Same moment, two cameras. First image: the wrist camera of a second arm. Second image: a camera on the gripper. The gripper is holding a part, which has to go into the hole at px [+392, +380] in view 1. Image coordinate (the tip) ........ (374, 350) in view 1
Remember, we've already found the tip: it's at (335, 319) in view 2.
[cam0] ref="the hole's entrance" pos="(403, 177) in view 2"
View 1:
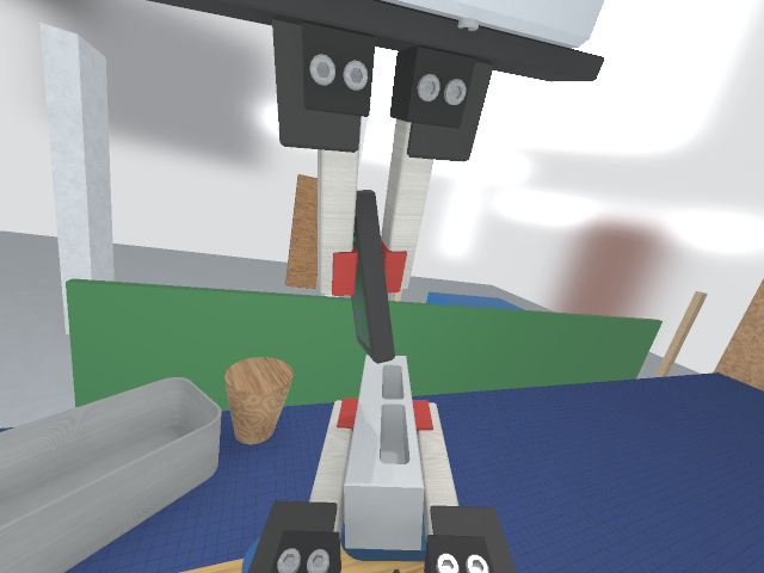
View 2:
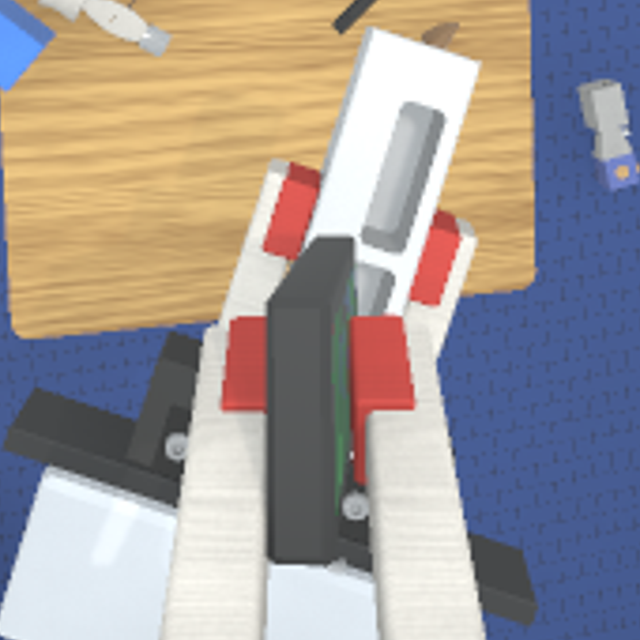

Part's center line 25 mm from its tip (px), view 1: (366, 291)
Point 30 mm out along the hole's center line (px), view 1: (393, 325)
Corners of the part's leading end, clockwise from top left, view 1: (360, 342), (372, 340), (392, 360), (377, 363)
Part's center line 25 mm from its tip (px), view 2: (324, 353)
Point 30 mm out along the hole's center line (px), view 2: (419, 209)
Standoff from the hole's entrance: 28.2 mm
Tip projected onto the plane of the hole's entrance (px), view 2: (332, 274)
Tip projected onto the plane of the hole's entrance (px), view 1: (374, 410)
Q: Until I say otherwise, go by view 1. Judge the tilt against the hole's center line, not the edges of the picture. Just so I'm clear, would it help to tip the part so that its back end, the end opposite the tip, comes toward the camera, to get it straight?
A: Yes
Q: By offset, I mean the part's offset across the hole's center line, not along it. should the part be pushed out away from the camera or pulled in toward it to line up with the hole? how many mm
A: pushed out away from the camera, 25.1 mm
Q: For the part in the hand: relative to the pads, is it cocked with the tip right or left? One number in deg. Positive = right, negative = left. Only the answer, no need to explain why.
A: 6
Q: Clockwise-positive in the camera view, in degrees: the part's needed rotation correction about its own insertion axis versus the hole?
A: 19°
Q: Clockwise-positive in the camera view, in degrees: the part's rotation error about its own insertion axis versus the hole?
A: -19°
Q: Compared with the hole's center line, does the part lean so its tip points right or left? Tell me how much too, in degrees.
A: 8 degrees right
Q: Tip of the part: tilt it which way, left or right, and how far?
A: 8° to the left
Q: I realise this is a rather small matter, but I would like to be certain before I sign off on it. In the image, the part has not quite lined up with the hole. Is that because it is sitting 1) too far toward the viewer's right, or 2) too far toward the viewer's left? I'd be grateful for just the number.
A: 2
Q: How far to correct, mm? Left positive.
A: -8.6 mm
